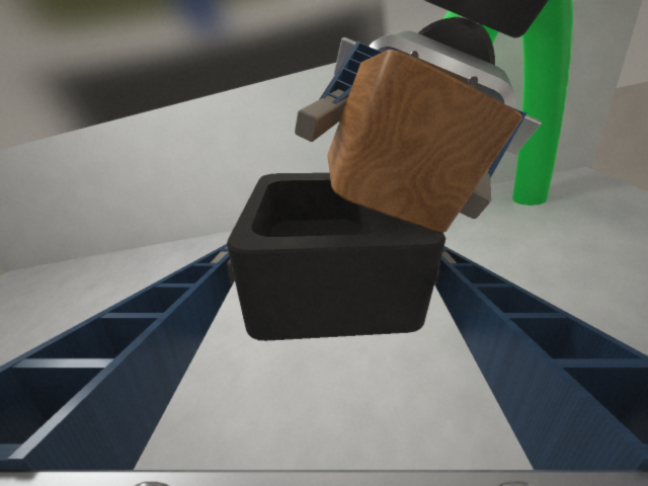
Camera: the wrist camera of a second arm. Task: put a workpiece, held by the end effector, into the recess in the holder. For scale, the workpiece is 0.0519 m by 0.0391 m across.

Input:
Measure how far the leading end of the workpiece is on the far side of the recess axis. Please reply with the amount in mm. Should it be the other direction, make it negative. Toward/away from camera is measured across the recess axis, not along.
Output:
-2.4
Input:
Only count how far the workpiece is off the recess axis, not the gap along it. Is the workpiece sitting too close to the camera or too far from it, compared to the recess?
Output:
Too close
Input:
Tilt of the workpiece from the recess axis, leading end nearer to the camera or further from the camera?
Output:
nearer
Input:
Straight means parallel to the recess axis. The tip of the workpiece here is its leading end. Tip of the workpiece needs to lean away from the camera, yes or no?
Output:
Yes
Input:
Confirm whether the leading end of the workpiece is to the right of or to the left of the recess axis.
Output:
right
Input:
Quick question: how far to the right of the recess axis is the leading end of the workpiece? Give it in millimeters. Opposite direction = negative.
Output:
23.3
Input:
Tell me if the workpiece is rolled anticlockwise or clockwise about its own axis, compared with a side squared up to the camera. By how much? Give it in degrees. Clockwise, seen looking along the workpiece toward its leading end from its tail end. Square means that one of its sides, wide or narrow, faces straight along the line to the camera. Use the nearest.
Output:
19 degrees anticlockwise
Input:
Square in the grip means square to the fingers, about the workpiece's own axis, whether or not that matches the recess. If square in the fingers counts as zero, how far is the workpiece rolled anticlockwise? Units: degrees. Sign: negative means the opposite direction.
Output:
21
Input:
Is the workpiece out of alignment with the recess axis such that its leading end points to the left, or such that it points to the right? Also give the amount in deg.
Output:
21 degrees left
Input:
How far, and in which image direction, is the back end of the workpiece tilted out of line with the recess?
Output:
21° to the right
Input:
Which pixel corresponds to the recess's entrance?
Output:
(316, 201)
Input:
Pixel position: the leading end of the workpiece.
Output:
(378, 188)
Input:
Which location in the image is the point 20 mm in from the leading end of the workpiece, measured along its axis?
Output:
(404, 133)
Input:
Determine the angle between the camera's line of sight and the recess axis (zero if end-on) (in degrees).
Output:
68
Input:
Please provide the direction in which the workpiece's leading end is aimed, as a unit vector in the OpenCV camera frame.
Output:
[-0.36, 0.81, 0.47]
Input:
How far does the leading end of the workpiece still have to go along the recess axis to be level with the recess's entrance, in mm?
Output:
6.9 mm
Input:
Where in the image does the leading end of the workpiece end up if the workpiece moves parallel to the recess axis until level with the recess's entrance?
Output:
(376, 205)
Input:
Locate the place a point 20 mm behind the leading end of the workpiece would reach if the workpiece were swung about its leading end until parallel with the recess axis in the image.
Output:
(383, 129)
